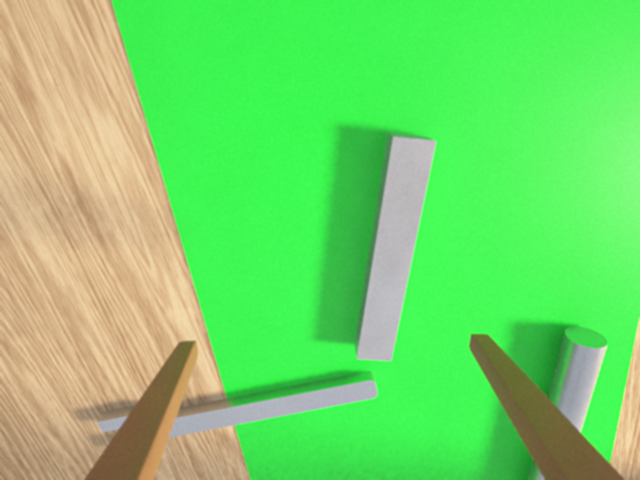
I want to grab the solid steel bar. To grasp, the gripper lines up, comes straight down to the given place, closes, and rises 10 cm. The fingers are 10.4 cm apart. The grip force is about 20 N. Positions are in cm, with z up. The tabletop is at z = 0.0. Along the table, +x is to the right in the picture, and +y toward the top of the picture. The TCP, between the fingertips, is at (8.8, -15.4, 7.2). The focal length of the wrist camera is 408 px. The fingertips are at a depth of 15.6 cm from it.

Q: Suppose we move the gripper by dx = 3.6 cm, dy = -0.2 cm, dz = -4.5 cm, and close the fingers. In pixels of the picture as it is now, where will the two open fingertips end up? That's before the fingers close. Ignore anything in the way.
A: (295, 290) and (507, 285)

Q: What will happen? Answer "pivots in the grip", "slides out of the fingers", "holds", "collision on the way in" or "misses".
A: misses

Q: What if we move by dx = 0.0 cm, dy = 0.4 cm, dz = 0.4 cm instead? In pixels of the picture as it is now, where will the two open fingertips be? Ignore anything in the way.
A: (193, 344) and (475, 337)

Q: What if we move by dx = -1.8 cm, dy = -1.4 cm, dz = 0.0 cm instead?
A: (156, 377) and (421, 369)
